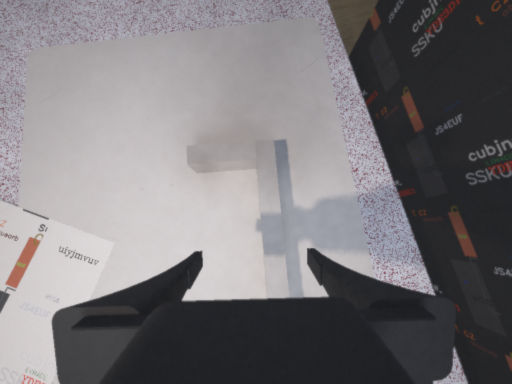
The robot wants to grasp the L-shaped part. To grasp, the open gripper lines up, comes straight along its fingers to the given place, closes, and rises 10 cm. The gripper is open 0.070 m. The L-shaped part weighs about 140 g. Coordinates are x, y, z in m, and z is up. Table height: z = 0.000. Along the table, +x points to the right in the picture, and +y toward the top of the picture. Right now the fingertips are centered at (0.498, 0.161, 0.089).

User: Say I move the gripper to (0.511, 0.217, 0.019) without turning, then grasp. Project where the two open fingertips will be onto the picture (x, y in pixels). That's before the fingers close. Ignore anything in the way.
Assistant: (234, 193) and (301, 191)

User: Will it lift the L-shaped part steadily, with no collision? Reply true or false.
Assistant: true
